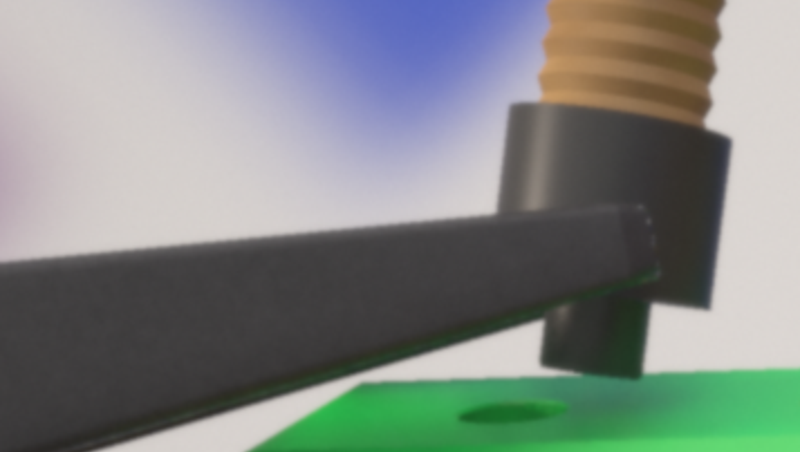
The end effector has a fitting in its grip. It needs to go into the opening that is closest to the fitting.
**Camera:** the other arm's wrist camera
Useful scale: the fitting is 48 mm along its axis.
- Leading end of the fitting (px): (590, 373)
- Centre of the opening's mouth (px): (512, 411)
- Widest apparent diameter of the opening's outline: 110 px
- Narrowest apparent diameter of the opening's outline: 21 px
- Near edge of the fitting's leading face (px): (593, 375)
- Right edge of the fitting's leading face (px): (642, 380)
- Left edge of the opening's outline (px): (457, 415)
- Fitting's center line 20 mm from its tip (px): (626, 89)
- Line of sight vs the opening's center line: 79 deg
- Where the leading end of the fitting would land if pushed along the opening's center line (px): (592, 404)
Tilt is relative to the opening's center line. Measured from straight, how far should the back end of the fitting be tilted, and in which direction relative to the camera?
8°, toward the camera
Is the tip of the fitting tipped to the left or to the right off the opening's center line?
Left
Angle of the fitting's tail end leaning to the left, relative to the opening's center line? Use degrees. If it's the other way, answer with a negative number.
-12
